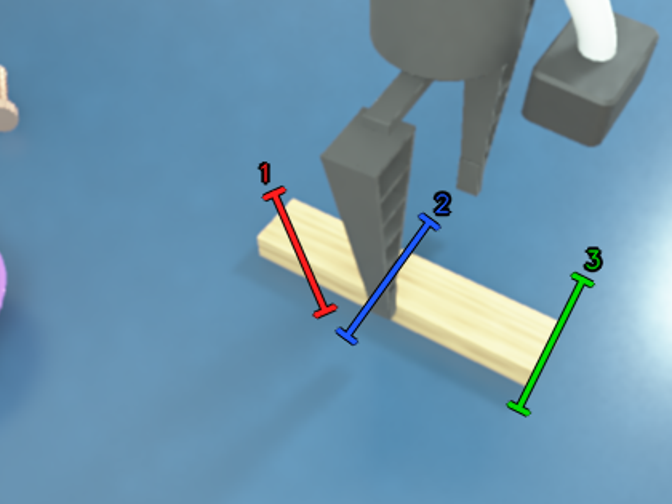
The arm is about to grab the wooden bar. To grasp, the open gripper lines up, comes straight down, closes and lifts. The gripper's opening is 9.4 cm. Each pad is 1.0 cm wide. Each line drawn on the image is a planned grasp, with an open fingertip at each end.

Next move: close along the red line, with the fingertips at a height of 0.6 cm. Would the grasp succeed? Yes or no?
No
